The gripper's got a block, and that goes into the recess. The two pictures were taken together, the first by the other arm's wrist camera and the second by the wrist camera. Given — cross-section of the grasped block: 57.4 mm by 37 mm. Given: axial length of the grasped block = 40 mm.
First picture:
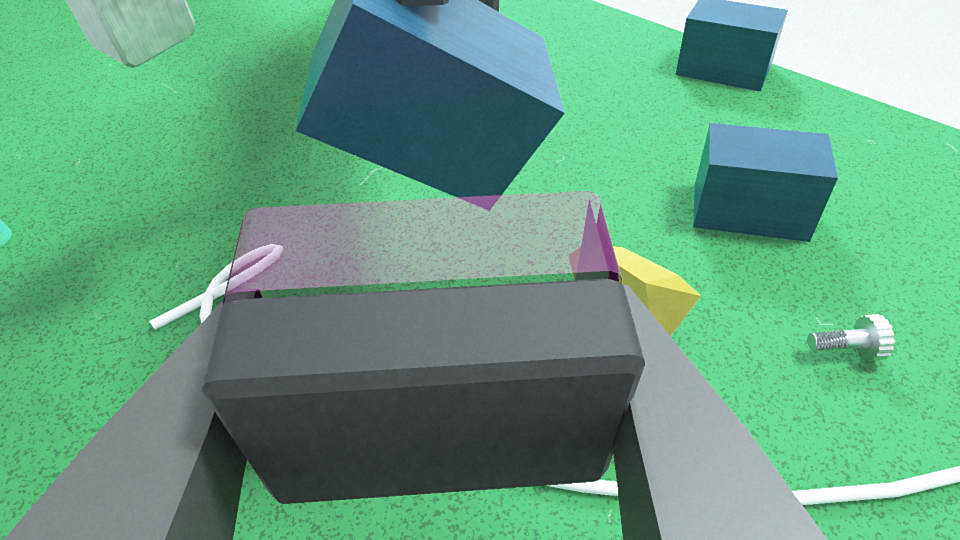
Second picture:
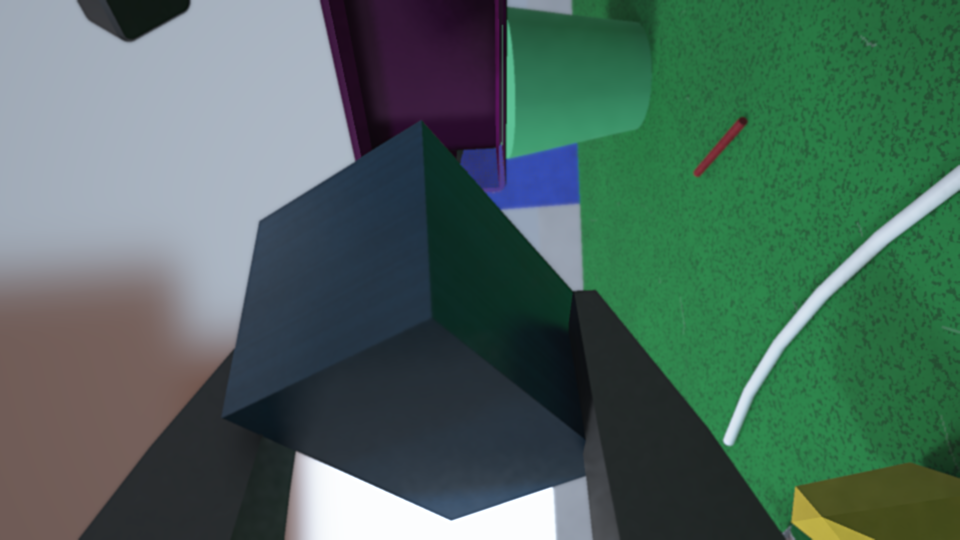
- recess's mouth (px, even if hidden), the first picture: (430, 276)
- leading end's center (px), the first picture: (430, 122)
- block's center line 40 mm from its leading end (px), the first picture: (428, 45)
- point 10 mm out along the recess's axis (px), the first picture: (429, 239)
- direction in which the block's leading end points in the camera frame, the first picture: [0.07, 0.73, -0.68]
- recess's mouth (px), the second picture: (424, 104)
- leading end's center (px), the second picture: (433, 261)
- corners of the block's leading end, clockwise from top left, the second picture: (258, 220), (421, 119), (576, 294), (440, 355)
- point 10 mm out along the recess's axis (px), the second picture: (424, 128)
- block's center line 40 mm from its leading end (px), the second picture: (443, 442)
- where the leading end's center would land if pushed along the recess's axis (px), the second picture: (434, 107)
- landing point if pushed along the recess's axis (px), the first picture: (436, 284)
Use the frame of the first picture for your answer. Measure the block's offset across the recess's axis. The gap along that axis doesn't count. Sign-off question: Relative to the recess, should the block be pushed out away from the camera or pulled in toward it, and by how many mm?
In toward the camera, 2.4 mm
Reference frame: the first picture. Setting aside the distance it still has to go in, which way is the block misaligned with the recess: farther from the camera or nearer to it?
Farther
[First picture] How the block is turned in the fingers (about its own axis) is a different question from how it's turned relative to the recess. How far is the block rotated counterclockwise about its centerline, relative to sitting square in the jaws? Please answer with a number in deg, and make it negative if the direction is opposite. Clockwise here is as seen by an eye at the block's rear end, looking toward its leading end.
31
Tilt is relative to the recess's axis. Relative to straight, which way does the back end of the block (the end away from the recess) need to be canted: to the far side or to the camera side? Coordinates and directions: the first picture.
Camera side
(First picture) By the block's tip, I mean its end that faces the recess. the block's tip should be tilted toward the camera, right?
no
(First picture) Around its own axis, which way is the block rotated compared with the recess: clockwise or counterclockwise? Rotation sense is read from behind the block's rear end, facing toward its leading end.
counterclockwise
